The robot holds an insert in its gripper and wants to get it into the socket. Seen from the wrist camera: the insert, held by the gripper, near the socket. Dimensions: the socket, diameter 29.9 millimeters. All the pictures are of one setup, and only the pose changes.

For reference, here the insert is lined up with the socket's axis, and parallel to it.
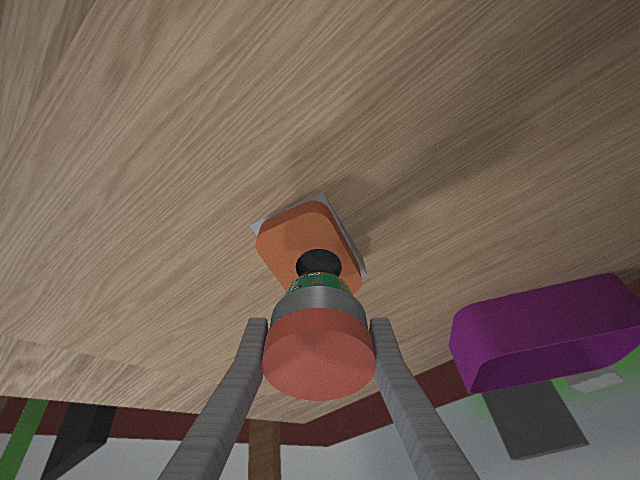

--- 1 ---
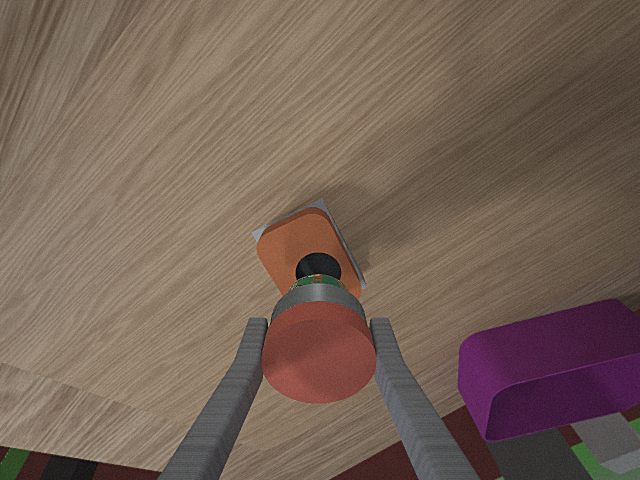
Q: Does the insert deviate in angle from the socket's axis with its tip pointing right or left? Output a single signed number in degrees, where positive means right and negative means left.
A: -0.5
